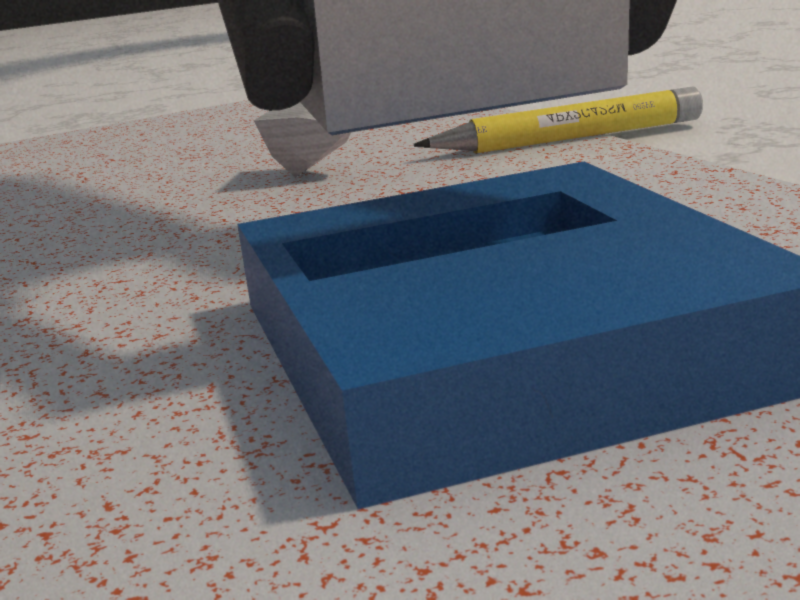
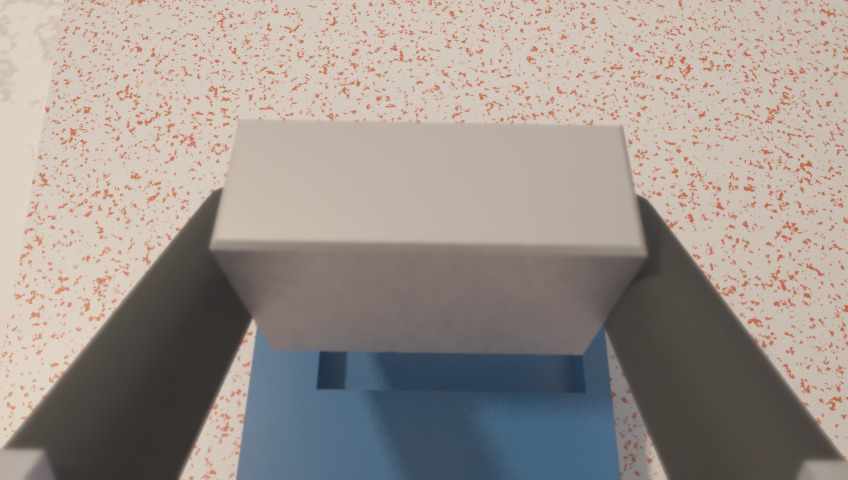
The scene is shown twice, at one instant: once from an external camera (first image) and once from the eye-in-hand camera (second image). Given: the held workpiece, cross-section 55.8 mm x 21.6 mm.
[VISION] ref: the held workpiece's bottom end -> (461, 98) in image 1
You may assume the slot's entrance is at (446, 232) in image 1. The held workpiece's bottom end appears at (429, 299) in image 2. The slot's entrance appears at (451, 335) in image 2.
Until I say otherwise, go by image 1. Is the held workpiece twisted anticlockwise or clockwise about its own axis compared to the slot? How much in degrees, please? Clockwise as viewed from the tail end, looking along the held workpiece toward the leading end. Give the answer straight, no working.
0°
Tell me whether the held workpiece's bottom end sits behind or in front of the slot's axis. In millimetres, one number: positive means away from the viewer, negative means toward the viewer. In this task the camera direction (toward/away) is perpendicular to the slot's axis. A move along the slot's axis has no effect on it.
2
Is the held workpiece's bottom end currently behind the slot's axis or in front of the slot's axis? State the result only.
behind
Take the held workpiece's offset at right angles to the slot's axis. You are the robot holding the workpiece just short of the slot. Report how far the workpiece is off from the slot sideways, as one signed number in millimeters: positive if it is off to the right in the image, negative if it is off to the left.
+5 mm
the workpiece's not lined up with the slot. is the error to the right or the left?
to the right
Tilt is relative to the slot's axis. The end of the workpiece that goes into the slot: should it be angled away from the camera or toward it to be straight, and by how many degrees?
Toward the camera, 5°
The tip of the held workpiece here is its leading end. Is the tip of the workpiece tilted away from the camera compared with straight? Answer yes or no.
yes
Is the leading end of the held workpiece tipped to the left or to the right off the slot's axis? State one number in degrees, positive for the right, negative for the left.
-2
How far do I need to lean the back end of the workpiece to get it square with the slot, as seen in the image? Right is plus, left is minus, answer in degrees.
-2°
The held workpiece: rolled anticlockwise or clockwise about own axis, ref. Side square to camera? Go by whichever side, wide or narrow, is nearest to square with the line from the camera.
anticlockwise
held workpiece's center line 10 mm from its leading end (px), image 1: (458, 43)
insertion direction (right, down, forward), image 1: [0.10, 0.93, 0.35]
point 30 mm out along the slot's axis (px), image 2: (457, 291)
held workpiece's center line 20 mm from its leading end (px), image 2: (429, 248)
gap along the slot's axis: 25 mm
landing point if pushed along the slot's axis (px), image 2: (428, 335)
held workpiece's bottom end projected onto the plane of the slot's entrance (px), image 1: (471, 227)
